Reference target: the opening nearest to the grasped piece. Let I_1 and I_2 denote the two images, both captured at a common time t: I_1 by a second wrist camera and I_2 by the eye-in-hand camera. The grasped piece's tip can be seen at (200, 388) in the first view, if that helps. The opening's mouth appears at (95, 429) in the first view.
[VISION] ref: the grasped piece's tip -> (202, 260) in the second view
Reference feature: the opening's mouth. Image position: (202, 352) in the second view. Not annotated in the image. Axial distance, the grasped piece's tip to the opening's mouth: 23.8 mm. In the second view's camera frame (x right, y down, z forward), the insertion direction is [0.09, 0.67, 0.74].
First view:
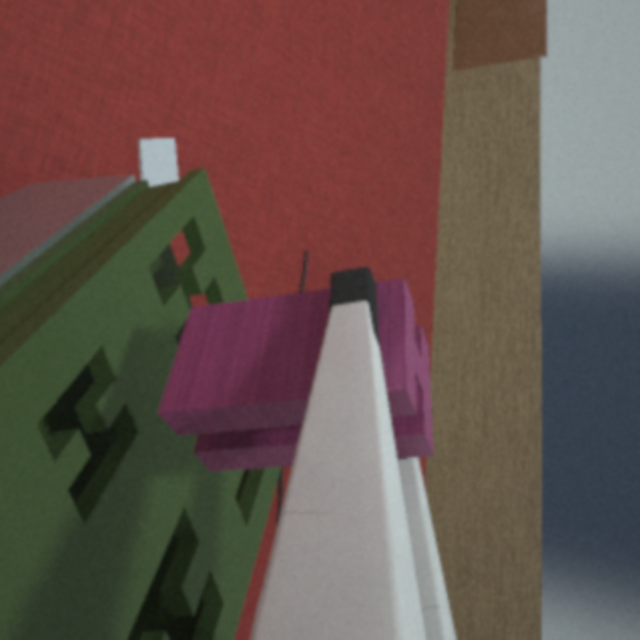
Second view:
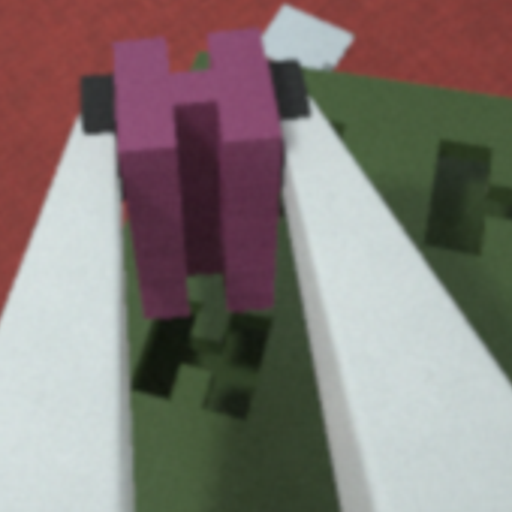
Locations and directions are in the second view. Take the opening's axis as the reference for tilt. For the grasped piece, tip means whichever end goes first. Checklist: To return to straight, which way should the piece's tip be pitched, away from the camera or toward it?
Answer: The tip should be pitched 2° toward the camera.

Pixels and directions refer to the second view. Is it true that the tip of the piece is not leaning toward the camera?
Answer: Yes

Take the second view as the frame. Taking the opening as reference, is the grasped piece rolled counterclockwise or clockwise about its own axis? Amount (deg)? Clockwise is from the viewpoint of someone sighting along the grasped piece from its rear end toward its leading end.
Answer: Counterclockwise, 21°

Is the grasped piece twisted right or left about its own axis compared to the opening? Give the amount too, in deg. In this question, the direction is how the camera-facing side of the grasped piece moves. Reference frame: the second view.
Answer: Right, 21°

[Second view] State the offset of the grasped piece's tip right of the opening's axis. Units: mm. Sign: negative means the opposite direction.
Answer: 1

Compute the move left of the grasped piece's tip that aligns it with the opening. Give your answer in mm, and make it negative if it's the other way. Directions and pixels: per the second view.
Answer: 1

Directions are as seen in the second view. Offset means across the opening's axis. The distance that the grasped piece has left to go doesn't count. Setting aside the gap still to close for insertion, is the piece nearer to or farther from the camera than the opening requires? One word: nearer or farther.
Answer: farther

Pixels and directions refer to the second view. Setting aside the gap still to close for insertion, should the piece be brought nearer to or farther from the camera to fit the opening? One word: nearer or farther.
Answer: nearer

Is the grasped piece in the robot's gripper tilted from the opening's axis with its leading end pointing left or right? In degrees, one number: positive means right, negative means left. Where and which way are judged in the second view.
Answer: 1

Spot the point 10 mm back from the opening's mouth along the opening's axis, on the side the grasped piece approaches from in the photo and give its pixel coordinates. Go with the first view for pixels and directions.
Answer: (134, 424)

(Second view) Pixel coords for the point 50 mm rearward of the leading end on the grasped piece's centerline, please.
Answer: (193, 92)

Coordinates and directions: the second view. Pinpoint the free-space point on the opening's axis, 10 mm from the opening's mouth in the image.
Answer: (201, 327)

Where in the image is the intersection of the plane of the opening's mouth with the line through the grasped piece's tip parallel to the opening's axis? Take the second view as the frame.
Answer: (204, 322)

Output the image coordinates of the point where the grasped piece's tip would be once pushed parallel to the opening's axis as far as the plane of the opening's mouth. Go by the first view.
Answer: (109, 400)
